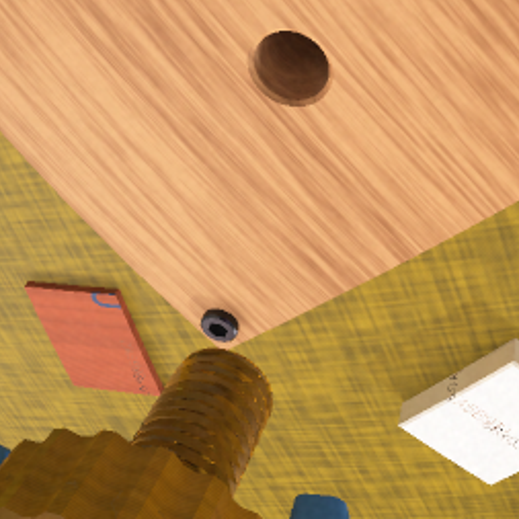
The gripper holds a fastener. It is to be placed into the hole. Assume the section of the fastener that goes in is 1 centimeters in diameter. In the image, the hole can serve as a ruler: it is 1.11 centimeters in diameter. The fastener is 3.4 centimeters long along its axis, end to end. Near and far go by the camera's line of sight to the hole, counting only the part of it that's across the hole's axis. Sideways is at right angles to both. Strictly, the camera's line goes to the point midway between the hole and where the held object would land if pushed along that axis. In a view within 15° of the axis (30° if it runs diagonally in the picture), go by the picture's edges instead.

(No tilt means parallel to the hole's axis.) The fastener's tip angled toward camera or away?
away

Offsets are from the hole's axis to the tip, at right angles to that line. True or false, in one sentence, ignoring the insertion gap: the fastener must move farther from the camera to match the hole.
False, it must not move farther from the camera.

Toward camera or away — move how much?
3.0 mm toward the camera.
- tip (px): (225, 388)
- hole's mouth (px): (289, 68)
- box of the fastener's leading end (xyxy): [179, 346, 273, 427]
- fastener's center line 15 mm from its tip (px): (176, 480)
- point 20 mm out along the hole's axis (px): (247, 147)
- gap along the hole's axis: 52.2 mm
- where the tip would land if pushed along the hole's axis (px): (337, 111)
